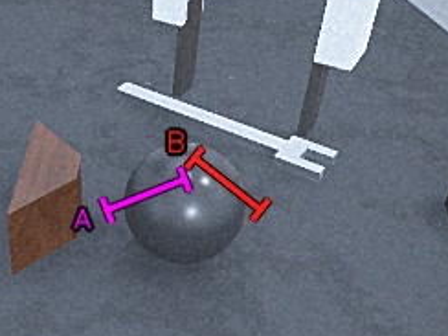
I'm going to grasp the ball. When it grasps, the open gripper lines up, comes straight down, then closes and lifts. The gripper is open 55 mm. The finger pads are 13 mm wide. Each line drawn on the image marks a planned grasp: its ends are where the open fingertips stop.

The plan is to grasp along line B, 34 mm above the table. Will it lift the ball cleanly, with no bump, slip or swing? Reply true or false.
false
